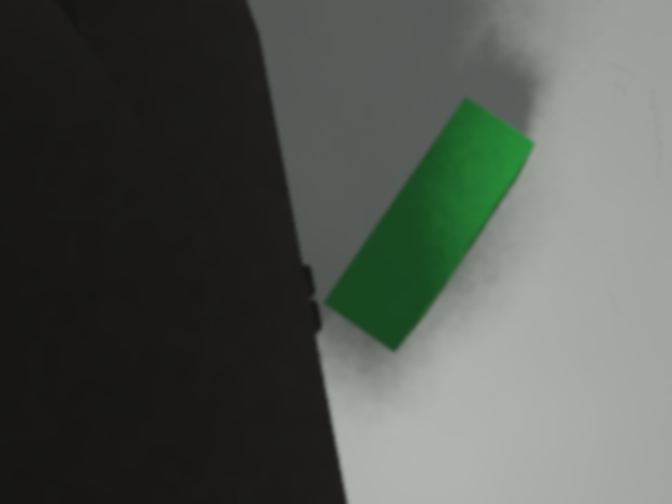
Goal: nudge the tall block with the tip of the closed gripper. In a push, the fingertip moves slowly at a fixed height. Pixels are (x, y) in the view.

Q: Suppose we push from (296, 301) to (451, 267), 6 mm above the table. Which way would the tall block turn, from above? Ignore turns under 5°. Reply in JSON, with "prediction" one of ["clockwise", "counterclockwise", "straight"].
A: {"prediction": "counterclockwise"}
